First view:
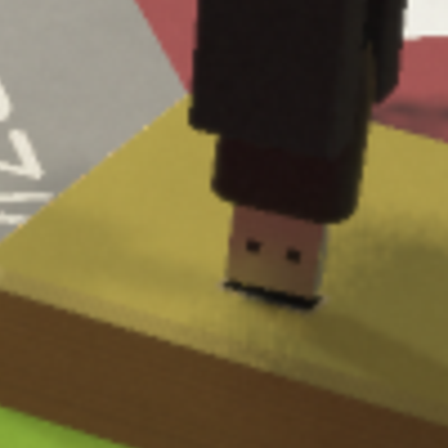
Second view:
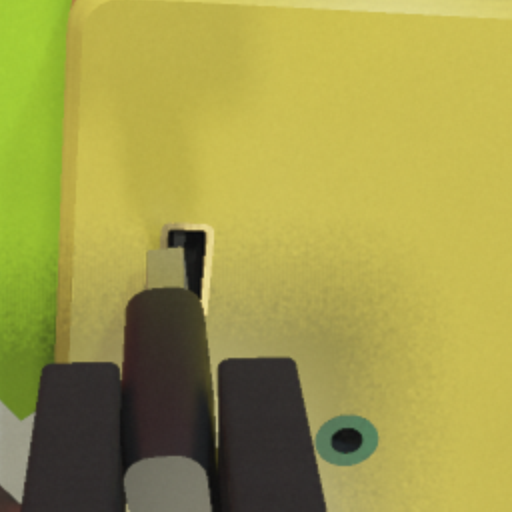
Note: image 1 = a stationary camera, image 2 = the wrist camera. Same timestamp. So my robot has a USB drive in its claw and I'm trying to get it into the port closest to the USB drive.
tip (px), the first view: (273, 282)
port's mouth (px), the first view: (272, 292)
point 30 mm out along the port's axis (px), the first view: (293, 80)
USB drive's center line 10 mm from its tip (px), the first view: (282, 213)
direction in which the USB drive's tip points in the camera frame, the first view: [-0.07, 0.81, 0.58]
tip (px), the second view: (169, 288)
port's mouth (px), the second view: (184, 272)
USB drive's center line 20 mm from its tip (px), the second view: (170, 403)
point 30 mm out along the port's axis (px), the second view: (196, 443)
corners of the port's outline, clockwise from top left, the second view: (168, 228), (207, 230), (200, 315), (161, 313)
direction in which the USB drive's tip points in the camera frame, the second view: [0.01, -0.37, 0.93]
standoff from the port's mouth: 2.6 mm
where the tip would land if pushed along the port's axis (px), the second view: (169, 276)
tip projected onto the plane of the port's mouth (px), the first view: (271, 299)
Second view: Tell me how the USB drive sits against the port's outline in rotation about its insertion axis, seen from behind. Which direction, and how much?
Counterclockwise, 10 degrees
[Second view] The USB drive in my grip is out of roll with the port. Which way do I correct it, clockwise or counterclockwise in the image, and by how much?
Clockwise, by 10°.
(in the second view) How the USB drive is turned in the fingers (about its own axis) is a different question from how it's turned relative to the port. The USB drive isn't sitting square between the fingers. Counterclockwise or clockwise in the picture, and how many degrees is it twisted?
Counterclockwise, 5°
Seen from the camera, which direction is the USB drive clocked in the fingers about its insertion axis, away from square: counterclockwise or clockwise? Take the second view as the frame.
counterclockwise
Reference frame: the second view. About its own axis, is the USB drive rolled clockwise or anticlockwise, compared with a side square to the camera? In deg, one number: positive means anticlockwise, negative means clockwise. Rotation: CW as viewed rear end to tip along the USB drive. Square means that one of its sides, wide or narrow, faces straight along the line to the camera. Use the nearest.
6
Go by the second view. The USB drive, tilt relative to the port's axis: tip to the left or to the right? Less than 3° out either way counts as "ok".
ok
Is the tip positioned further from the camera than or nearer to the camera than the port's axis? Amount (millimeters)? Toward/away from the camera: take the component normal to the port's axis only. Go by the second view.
0.5 mm further
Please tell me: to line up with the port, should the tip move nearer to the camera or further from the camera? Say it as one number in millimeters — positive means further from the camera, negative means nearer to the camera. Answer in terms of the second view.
-0.5
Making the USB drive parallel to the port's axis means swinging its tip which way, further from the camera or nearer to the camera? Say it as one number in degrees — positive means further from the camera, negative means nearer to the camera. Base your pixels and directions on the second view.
2
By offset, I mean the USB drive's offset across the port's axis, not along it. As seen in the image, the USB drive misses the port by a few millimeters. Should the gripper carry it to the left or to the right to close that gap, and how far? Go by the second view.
To the right, 1.9 mm
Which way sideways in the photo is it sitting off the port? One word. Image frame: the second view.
left
